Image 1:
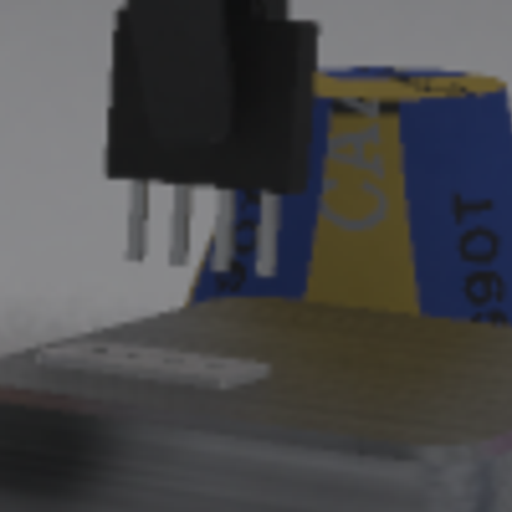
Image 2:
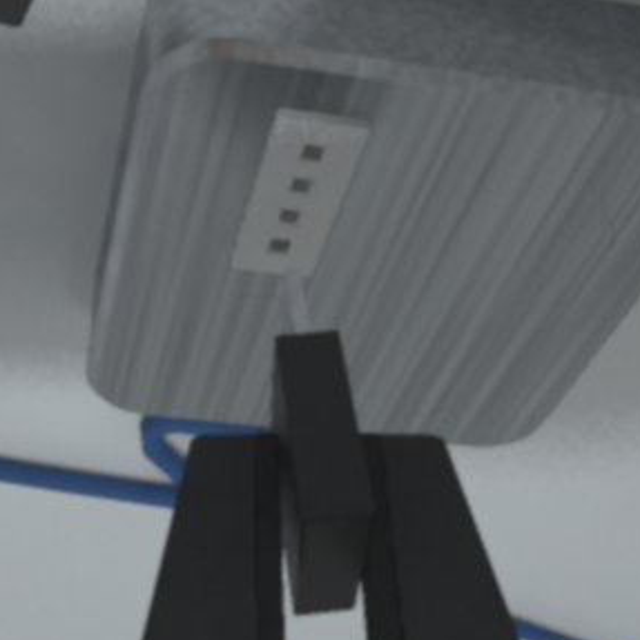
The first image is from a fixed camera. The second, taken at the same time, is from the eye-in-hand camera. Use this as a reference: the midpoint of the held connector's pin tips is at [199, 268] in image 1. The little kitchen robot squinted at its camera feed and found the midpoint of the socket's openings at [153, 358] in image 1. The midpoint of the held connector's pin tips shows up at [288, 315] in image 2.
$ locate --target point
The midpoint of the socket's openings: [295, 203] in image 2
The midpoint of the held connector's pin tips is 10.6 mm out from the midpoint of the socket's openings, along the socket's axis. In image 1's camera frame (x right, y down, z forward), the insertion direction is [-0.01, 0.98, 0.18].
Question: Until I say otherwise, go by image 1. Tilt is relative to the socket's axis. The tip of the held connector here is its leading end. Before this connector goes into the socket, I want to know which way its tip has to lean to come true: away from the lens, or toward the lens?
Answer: Away from the lens

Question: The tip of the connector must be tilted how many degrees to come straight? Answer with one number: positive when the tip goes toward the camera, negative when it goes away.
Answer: -4.9°

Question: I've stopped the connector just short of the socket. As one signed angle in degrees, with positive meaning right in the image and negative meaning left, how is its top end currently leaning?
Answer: 3.6°

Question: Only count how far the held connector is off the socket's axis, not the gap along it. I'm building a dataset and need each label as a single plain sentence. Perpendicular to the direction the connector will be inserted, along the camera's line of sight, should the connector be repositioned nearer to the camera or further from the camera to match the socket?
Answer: It should be repositioned further from the camera.

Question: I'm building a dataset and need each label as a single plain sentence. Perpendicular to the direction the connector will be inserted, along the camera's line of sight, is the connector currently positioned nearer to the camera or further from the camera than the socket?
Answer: It is positioned nearer to the camera.

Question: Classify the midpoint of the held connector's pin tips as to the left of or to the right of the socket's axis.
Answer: Right

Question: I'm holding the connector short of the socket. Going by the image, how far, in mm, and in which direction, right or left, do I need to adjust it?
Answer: 5.0 mm, left

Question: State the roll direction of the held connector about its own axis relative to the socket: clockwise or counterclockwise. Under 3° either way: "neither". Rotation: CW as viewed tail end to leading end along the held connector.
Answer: Counterclockwise

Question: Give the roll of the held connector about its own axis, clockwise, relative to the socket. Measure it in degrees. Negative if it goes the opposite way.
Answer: -11.5

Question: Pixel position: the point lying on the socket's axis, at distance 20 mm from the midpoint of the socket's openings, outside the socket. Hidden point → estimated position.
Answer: [154, 178]

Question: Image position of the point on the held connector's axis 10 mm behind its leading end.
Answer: [206, 176]

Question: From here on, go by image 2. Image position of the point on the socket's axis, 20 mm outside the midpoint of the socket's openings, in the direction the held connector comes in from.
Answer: [304, 360]

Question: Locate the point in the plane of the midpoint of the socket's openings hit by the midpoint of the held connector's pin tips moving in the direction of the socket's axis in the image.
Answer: [285, 237]

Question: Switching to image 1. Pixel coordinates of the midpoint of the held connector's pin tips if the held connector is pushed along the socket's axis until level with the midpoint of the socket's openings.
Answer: [199, 364]

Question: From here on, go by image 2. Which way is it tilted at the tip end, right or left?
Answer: left
